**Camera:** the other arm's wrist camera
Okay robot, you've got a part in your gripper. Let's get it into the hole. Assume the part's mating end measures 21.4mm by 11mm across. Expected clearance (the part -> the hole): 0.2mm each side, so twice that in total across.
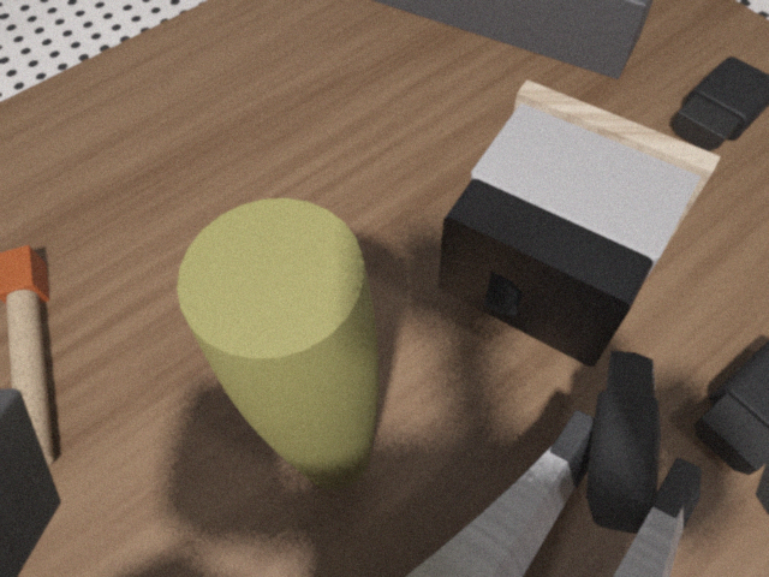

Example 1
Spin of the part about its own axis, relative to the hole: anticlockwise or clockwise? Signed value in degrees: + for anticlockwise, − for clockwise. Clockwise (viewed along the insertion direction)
20.5
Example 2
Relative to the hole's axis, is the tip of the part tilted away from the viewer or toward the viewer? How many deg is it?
4.6° away
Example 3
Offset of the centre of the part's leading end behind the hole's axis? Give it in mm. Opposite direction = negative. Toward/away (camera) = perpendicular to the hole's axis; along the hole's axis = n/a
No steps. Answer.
-4.5
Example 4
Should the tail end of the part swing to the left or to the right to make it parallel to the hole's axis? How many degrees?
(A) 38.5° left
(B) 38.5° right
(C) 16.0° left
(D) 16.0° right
C
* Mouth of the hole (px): [503, 296]
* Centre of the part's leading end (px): [633, 370]
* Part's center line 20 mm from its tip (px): [627, 434]
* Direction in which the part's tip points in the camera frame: [0.28, -0.80, 0.53]
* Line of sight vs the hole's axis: 61.0°
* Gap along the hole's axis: 4.2 mm
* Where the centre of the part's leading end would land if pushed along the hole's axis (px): [639, 359]
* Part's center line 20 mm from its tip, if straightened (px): [606, 428]
